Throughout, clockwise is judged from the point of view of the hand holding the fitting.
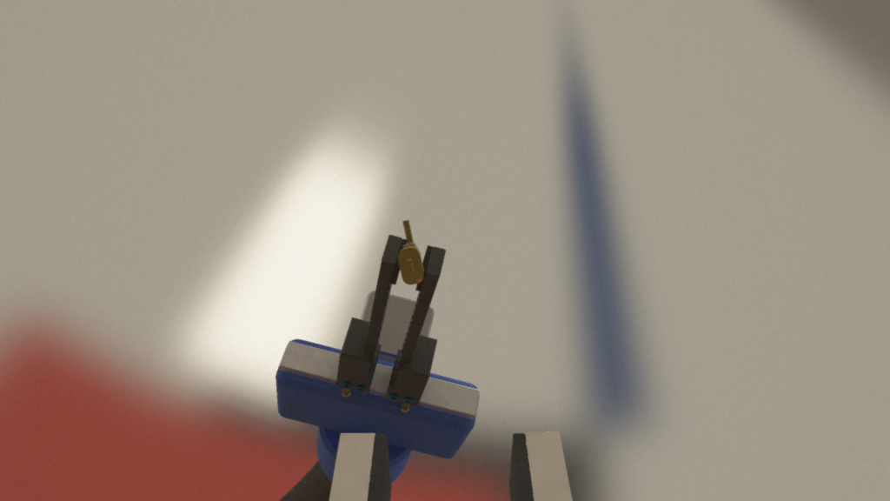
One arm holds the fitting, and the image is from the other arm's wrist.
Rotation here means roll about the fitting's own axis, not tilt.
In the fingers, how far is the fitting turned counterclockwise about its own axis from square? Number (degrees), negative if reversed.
-27
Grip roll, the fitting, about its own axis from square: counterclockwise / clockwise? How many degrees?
27° clockwise
